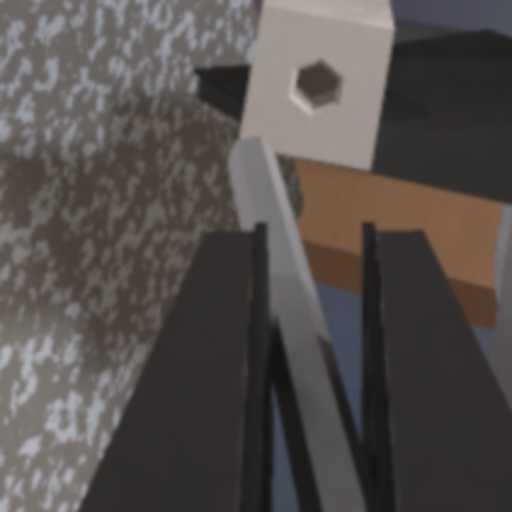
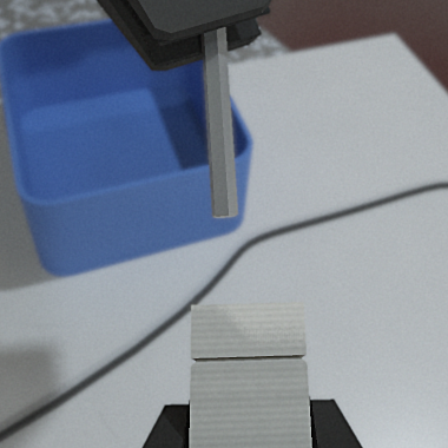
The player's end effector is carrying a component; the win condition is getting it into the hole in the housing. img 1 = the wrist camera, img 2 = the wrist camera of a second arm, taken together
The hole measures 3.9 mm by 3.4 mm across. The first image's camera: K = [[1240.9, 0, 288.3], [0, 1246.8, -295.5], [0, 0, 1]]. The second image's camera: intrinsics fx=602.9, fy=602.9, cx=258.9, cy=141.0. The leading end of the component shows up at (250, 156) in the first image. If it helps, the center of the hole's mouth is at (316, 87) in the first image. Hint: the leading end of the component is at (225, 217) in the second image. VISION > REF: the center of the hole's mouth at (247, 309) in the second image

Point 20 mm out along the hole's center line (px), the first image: (309, 172)
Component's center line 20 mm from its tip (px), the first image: (287, 303)
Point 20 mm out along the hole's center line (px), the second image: (244, 141)
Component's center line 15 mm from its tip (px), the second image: (217, 99)
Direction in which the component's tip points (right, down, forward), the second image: [0.08, 0.98, -0.20]
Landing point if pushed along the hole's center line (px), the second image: (226, 314)
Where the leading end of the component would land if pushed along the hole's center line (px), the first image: (261, 109)
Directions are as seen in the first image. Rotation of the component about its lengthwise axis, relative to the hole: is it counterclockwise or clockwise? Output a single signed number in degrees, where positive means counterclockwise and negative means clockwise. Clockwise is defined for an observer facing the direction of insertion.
-13.1
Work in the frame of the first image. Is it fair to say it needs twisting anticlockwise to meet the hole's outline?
Yes
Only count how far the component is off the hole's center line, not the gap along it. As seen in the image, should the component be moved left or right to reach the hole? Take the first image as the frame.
Right
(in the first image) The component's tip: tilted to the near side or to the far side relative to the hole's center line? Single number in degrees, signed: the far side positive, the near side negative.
-3.0
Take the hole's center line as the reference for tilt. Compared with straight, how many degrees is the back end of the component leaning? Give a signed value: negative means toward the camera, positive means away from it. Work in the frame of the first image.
+3.0°
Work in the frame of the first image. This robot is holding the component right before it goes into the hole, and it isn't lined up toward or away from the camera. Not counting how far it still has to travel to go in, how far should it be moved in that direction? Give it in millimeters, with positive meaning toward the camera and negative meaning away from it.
+2 mm
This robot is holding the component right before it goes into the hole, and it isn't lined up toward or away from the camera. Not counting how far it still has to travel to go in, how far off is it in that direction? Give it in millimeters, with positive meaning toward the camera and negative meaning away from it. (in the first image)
-2 mm
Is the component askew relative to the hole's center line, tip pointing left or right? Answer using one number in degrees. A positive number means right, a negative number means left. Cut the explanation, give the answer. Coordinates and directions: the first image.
-10.9
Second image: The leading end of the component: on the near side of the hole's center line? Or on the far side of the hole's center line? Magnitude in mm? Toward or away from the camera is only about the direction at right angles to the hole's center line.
4 mm to the far side
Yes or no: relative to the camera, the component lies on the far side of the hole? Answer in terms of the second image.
Yes
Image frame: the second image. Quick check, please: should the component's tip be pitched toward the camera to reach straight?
Yes
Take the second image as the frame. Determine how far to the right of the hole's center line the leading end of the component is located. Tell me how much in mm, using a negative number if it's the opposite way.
-2
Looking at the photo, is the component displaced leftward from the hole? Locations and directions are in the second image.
Yes
